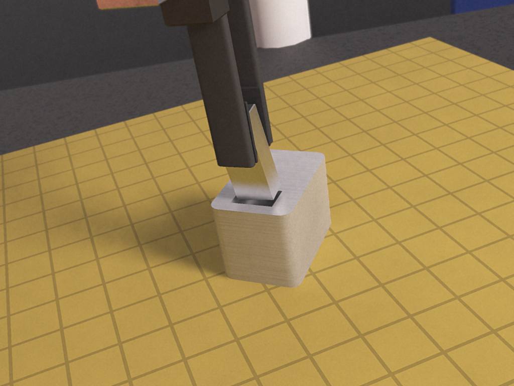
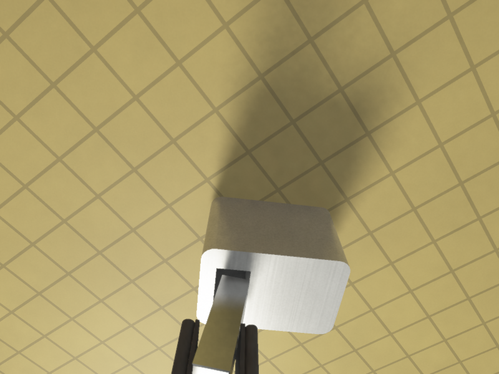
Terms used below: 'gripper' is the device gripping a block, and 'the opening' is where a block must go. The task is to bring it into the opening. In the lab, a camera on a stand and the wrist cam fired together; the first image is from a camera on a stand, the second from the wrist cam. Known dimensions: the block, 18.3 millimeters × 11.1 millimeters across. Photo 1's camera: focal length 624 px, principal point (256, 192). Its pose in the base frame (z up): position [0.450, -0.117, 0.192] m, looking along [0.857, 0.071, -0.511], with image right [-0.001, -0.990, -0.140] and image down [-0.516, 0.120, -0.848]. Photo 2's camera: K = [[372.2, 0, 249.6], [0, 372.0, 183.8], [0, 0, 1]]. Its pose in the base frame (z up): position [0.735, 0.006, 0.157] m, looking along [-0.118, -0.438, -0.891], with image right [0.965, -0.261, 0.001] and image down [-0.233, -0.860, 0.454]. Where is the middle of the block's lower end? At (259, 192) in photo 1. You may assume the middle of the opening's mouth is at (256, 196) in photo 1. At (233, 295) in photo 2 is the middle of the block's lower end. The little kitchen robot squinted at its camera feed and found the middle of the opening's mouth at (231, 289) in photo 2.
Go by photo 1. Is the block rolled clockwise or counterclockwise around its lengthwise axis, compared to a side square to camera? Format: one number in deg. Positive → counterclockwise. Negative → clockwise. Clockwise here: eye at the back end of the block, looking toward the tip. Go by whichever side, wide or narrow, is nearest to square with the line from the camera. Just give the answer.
-32.1
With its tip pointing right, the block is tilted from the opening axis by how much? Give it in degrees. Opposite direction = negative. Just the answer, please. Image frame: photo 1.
8.3
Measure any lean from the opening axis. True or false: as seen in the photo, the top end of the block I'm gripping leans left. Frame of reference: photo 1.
True
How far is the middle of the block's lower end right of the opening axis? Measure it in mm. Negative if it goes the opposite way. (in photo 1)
1.8
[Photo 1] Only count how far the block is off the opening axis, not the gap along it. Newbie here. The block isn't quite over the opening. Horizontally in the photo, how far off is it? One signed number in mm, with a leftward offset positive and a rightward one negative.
-1.8 mm
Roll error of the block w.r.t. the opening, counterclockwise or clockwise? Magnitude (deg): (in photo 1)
0.0°
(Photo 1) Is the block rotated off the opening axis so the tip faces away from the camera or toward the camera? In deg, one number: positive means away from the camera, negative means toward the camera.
4.8
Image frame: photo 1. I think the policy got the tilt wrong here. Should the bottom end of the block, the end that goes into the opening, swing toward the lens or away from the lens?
toward
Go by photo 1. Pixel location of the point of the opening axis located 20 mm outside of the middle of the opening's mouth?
(250, 159)
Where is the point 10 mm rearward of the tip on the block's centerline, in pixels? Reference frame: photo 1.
(253, 175)
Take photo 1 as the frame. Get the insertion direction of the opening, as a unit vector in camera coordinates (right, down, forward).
[0.14, 0.85, 0.51]
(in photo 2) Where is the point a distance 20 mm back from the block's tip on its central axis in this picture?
(224, 330)
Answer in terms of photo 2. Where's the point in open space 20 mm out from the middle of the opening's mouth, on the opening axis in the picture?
(228, 329)
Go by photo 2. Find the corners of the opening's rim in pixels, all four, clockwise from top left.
(216, 268), (251, 271), (244, 310), (212, 307)
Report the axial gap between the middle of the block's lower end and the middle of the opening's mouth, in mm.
1.7 mm
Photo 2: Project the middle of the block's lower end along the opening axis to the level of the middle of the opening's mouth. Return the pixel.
(233, 292)
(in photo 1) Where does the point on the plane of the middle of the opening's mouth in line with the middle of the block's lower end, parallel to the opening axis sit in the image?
(260, 195)
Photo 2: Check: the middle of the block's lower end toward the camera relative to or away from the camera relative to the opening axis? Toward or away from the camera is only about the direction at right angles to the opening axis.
away
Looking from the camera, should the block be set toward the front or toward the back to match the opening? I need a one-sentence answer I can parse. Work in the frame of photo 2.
It should be set toward the front.
